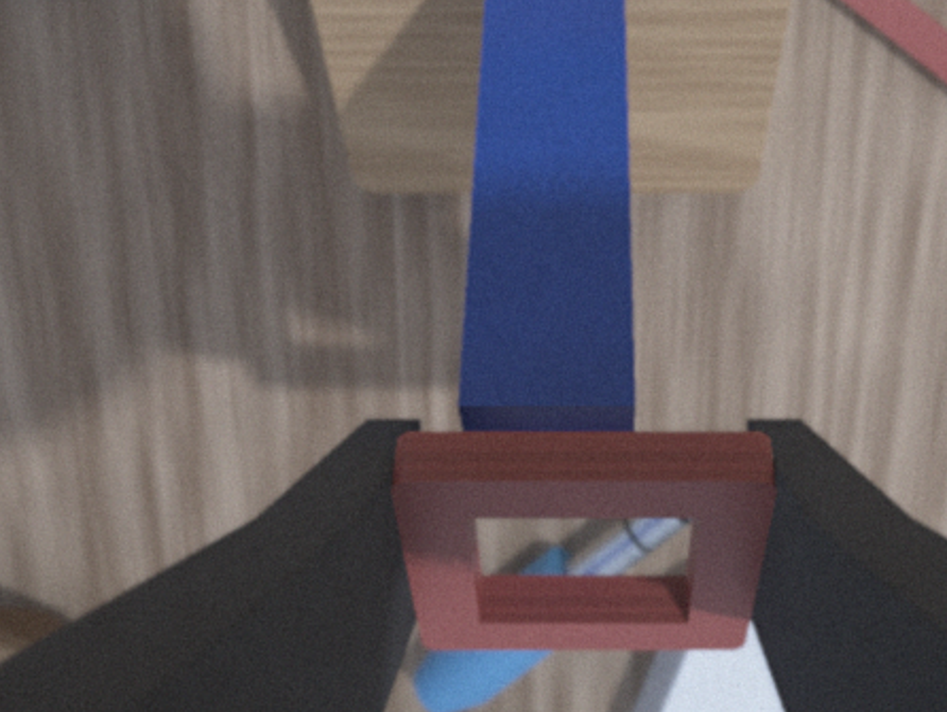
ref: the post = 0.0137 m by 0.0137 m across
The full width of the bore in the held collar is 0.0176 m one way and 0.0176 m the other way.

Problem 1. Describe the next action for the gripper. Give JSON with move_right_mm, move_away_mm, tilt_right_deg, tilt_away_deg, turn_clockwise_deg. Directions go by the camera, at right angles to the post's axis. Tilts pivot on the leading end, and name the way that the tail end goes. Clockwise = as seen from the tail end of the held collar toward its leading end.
{"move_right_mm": -2.9, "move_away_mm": -5.1, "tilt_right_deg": 0, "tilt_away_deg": 8, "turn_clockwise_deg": 0}
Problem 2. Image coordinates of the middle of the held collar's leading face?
[583, 523]
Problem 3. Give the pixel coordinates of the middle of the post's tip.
[548, 444]
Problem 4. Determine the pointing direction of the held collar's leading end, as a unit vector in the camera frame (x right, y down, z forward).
[0.00, -0.71, 0.71]
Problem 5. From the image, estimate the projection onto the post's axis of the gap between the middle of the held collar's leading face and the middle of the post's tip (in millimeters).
4.6
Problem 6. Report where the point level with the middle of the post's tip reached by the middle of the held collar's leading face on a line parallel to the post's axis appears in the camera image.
[583, 470]
